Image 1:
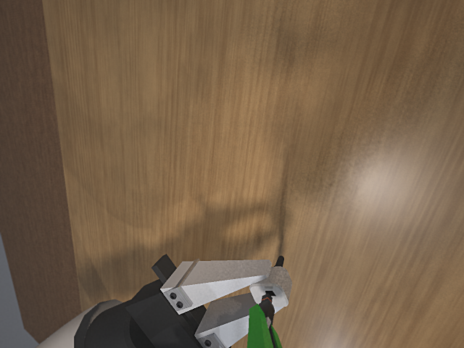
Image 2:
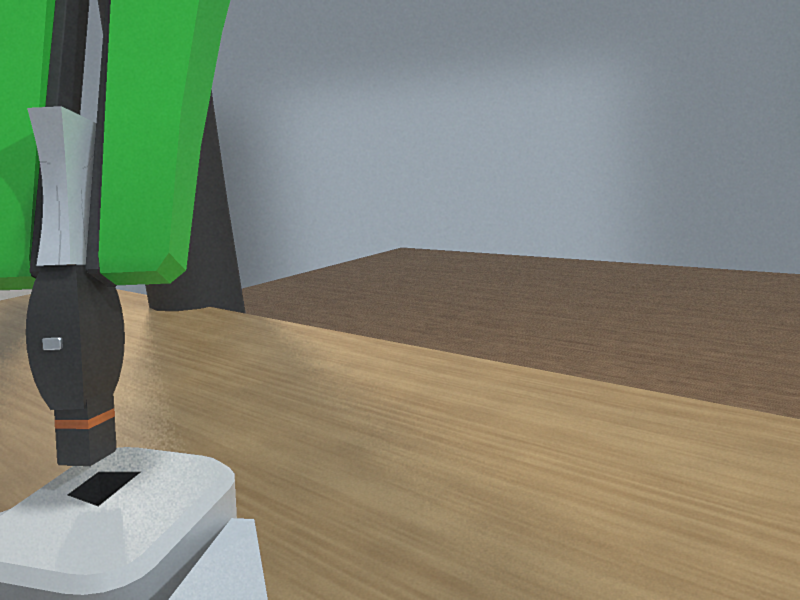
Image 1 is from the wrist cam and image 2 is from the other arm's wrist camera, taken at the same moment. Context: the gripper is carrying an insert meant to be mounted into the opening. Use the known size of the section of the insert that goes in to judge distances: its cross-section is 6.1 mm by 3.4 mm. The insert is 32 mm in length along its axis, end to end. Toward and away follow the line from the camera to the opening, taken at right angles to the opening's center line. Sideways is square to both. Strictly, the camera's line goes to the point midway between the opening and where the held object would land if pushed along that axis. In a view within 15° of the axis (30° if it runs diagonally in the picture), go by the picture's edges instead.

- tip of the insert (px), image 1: [266, 296]
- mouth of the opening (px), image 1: [270, 293]
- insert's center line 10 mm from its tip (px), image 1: [264, 309]
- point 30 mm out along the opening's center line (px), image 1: [254, 342]
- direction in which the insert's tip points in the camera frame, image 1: [0.25, -0.16, 0.95]
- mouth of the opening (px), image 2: [101, 485]
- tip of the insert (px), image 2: [86, 459]
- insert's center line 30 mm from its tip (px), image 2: [67, 135]
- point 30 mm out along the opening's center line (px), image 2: [69, 167]
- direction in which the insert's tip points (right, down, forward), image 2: [0.04, 1.00, 0.03]
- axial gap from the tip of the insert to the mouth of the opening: 3.1 mm
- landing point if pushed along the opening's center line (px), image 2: [89, 489]
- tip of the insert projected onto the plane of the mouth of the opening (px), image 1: [268, 292]
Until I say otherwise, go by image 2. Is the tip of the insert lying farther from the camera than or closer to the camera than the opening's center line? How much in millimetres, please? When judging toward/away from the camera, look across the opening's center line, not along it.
closer, 0.4 mm
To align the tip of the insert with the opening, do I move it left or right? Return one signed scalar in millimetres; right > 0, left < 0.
+1.1
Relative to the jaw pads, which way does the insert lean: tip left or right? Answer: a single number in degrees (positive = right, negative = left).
0.0
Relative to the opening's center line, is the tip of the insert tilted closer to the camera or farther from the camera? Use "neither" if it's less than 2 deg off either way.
closer
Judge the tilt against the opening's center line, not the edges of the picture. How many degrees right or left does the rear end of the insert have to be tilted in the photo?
2.5° left.
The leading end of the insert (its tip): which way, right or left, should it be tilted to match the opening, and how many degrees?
Right, 2.5°
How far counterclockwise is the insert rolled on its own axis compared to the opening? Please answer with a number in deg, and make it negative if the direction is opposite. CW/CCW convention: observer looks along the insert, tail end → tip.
+13.6
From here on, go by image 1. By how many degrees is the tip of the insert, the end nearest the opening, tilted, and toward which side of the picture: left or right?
6.3° to the left
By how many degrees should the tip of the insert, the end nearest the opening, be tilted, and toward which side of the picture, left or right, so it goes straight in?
6.3° to the right
